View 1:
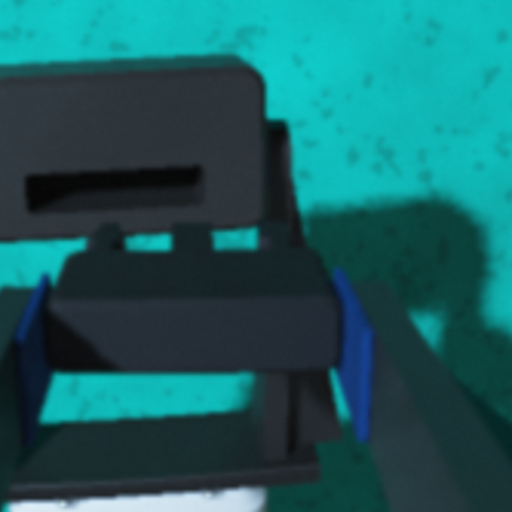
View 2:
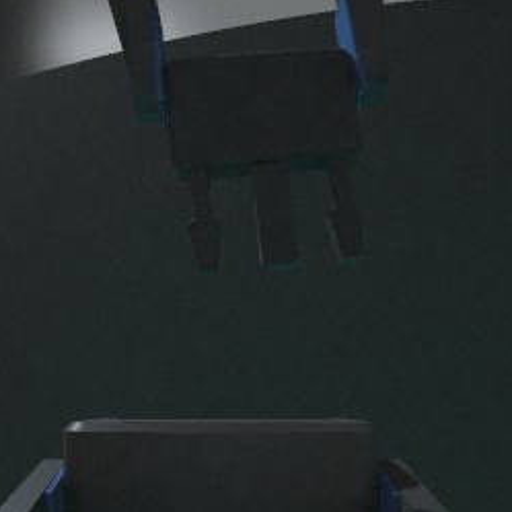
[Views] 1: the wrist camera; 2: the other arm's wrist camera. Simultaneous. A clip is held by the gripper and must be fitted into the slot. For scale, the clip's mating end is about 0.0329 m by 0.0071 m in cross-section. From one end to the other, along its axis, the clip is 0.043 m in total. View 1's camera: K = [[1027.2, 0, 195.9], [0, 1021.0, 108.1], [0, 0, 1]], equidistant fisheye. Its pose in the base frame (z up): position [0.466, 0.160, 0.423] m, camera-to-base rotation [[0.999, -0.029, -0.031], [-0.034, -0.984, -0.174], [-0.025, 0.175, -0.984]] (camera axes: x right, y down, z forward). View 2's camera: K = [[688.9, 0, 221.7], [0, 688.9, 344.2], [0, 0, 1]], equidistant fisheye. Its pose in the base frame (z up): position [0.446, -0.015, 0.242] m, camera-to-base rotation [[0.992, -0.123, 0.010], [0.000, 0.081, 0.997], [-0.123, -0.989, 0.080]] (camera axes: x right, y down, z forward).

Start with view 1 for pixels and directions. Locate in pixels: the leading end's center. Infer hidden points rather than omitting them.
[192, 242]
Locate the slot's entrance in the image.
[115, 190]
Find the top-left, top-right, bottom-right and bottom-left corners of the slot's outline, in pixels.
[23, 174], [204, 164], [205, 205], [26, 215]
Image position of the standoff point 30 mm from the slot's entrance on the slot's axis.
[119, 235]
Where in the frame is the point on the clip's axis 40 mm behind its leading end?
[193, 331]
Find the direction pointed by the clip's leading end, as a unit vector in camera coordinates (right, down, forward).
[-0.01, -0.15, 0.99]
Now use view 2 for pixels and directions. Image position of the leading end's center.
[279, 267]
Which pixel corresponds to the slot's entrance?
[216, 422]
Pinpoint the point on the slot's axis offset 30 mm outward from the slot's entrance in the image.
[216, 260]
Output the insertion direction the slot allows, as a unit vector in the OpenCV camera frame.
[0.00, 1.00, -0.09]
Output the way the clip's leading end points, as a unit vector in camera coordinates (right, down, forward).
[0.09, 0.99, -0.11]
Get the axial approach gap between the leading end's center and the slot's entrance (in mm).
28.4 mm
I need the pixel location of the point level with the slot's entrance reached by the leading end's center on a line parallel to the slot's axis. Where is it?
[281, 422]
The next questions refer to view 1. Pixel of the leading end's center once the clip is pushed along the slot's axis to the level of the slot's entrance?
[178, 198]
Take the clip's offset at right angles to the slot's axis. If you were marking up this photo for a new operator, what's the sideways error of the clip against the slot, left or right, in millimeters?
Right, 11.7 mm
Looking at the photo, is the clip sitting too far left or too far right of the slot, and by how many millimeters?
Too far right, 11.7 mm
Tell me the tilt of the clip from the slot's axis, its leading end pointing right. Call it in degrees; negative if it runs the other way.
5
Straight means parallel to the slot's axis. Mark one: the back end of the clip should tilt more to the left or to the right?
right
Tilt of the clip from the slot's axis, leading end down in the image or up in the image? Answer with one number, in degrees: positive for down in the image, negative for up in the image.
1
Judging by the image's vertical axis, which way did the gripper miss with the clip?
Down
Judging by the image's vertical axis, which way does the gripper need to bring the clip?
Up
